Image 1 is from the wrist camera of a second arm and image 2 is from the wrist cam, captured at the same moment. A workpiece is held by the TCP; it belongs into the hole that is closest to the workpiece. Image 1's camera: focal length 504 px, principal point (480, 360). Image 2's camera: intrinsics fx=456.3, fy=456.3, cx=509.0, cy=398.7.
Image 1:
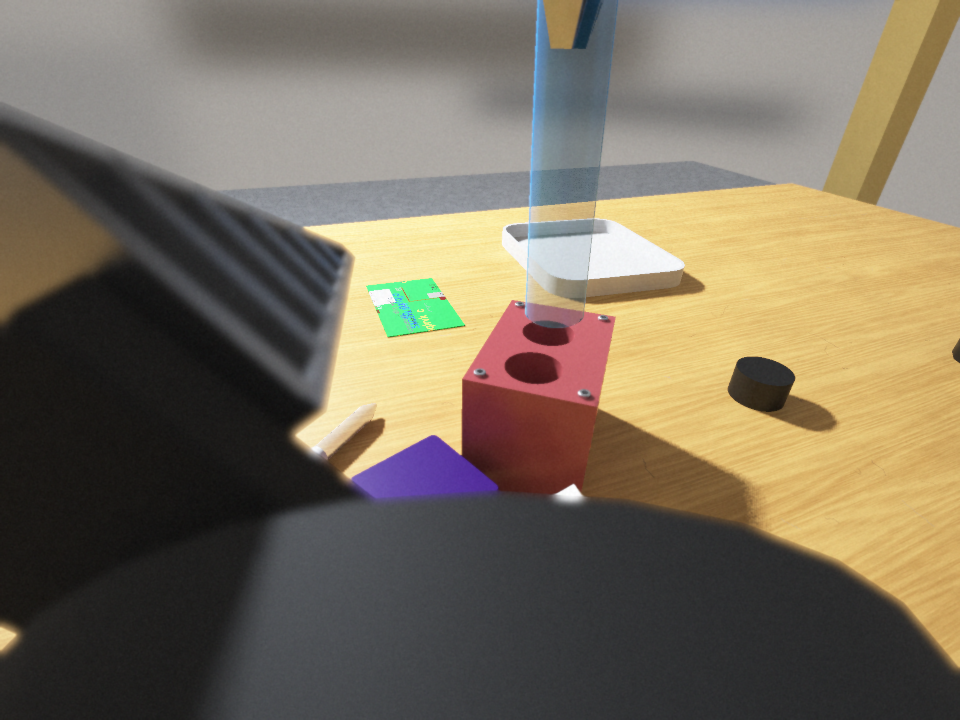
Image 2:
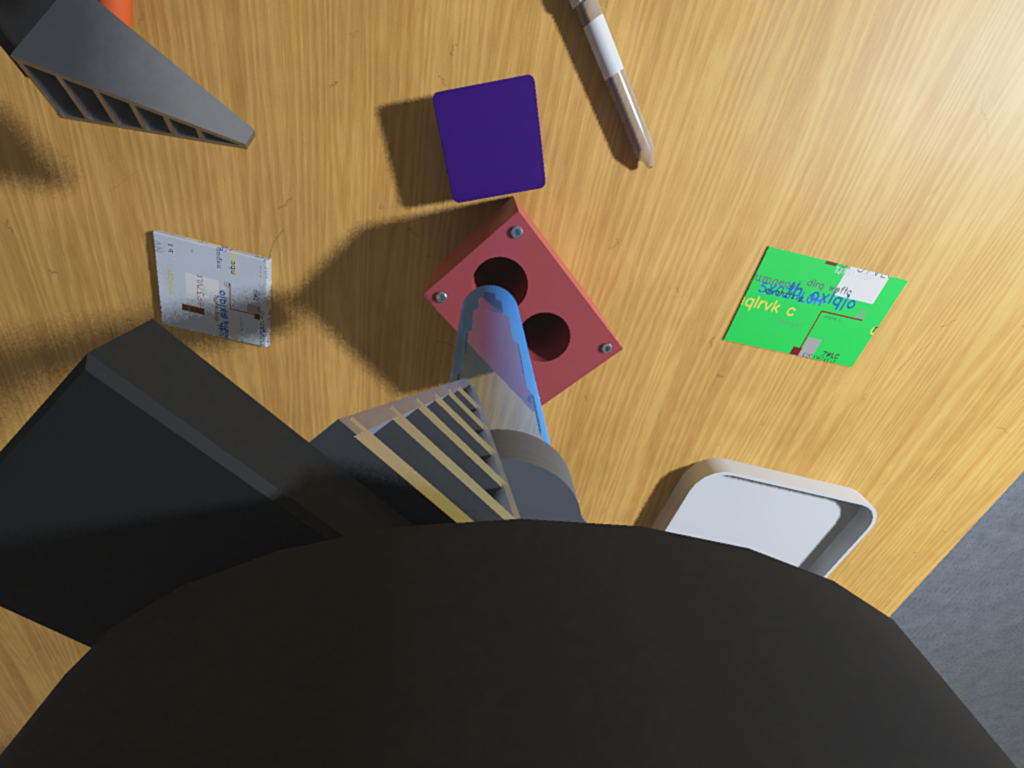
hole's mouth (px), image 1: (533, 367)
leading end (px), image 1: (554, 315)
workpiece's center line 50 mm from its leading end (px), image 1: (564, 177)
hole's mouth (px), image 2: (499, 285)
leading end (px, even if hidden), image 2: (489, 313)
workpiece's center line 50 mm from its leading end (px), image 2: (492, 366)
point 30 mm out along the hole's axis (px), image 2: (500, 308)
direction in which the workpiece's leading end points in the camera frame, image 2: [-0.05, -0.46, 0.88]
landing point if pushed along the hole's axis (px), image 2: (490, 294)
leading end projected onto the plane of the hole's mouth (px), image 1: (547, 369)

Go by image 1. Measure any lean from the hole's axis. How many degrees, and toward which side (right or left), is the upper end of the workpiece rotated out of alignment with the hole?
2° to the left

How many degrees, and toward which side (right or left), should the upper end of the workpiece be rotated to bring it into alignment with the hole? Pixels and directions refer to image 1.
2° to the right

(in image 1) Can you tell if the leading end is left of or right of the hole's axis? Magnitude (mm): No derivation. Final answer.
right, 5.7 mm

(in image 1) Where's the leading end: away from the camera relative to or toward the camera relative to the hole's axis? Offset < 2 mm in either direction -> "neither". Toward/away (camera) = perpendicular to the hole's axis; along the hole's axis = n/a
neither

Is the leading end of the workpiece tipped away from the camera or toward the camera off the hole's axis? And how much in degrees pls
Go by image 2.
away, 2 degrees

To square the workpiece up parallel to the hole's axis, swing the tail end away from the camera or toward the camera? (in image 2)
away

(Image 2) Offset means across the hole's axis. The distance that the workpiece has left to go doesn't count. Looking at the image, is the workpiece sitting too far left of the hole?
Yes

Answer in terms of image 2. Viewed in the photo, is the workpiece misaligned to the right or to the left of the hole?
Left
